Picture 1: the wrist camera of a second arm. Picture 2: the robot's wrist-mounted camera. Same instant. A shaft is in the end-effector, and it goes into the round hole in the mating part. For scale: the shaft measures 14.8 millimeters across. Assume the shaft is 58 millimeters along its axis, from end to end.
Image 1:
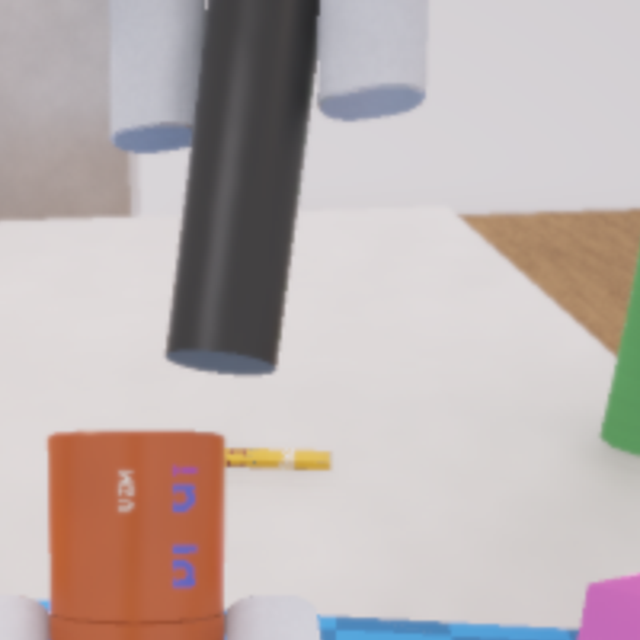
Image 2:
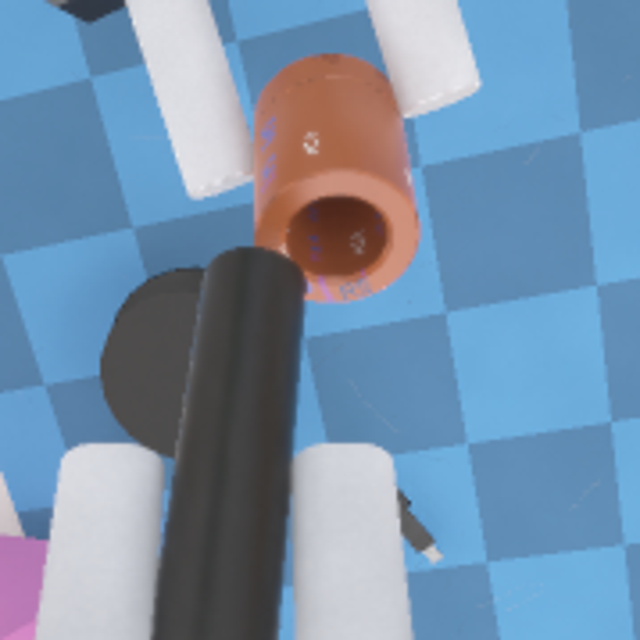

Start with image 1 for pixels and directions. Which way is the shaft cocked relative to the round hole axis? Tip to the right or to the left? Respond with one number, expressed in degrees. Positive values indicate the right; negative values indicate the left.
-7
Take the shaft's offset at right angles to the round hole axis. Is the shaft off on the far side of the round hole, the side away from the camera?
No
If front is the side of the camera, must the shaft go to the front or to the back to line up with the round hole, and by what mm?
To the back, 4.4 mm.
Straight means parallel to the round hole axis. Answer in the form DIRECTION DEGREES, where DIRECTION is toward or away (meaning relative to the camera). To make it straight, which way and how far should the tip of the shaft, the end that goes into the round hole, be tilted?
away 3
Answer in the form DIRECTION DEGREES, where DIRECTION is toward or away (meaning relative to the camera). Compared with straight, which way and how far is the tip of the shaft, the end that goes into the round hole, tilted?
toward 3
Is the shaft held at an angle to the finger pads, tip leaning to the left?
yes
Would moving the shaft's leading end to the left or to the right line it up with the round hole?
left
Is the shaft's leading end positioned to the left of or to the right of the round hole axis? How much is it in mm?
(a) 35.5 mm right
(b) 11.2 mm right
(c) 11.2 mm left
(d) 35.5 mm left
b
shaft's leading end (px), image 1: [220, 363]
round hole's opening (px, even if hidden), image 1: [136, 434]
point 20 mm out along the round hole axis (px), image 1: [136, 283]
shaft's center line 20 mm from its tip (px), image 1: [240, 207]
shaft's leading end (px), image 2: [255, 284]
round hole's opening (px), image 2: [336, 241]
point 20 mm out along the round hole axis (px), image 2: [344, 335]
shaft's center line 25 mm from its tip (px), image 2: [238, 426]
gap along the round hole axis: 8.9 mm
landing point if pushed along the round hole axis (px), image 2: [254, 244]
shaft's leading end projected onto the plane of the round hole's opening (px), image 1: [220, 432]
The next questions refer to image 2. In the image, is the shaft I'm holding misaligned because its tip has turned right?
Yes
